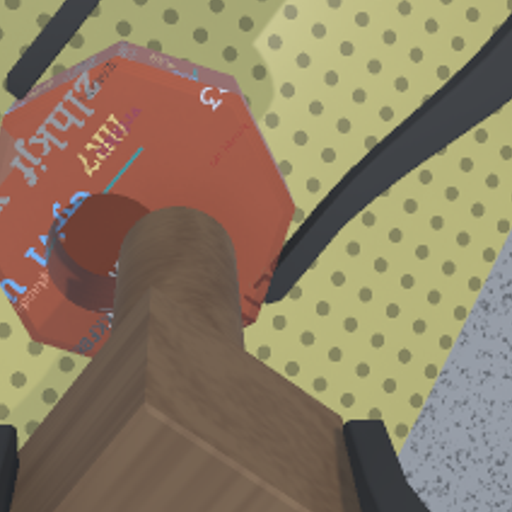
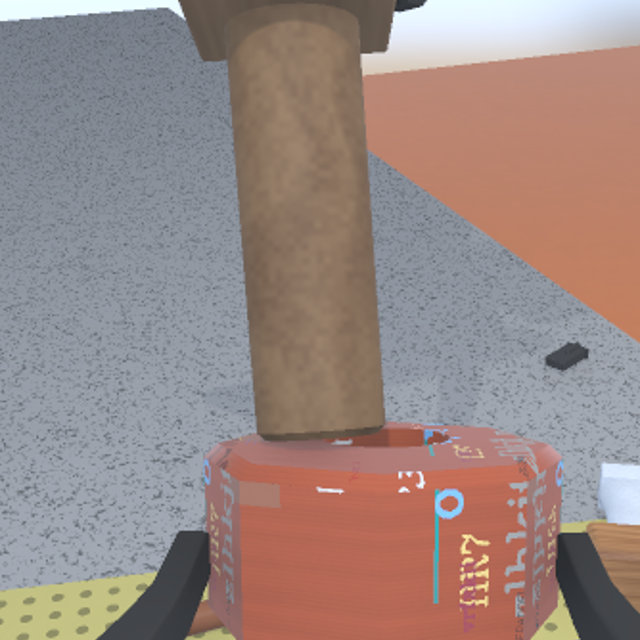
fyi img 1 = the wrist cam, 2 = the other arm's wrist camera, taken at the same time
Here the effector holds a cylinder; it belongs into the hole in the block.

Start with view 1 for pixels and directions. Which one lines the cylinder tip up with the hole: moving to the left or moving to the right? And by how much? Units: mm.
Left, 11.0 mm
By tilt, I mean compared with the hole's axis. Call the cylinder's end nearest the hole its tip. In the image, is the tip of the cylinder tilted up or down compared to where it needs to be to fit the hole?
up
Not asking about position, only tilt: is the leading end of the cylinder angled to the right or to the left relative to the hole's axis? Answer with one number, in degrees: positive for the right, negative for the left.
0
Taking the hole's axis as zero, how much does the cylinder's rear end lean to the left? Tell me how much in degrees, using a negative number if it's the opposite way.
0
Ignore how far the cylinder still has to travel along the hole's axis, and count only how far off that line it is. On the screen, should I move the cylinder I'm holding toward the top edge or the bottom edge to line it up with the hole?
top
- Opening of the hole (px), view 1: (106, 254)
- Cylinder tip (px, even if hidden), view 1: (177, 259)
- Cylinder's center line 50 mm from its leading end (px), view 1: (176, 414)
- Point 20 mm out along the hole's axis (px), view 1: (99, 290)
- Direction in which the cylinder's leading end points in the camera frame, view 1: [-0.01, -0.43, 0.90]
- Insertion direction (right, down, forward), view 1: [-0.01, -0.33, 0.95]
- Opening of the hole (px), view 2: (384, 437)
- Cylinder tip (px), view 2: (321, 436)
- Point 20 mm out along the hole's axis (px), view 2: (385, 298)
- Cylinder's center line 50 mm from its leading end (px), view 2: (294, 66)
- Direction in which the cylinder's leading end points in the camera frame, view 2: [0.07, 0.99, 0.10]
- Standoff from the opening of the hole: 1.1 mm
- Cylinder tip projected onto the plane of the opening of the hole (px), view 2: (322, 443)
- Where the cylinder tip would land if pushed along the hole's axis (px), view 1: (177, 257)
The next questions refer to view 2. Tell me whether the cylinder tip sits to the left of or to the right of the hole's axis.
Left
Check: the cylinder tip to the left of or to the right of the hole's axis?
Left
